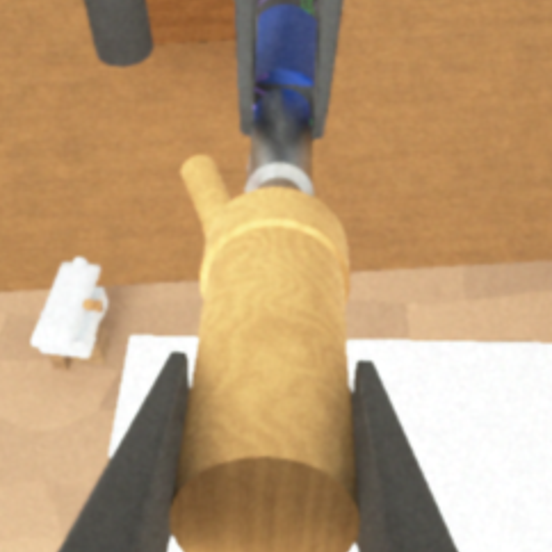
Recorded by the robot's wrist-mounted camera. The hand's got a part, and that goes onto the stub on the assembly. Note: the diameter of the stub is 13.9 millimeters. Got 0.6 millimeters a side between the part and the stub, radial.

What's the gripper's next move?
It's lined up and straight, so slide it straight on.

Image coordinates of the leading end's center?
x=276, y=250

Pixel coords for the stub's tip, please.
x=279, y=199

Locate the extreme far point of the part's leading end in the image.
x=274, y=309

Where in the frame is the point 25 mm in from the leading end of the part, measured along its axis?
x=273, y=329

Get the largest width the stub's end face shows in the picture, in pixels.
49

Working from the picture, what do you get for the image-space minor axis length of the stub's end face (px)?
44

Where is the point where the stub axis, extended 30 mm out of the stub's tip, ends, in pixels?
x=275, y=278

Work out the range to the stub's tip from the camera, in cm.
18.2 cm

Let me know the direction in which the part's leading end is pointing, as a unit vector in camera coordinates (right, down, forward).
[0.01, -0.60, 0.80]

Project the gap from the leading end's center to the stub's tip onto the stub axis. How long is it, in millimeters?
20.4 mm

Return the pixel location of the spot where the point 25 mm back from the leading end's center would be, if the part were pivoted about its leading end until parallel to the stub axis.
x=273, y=329

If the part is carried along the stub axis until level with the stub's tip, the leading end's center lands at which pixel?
x=279, y=199
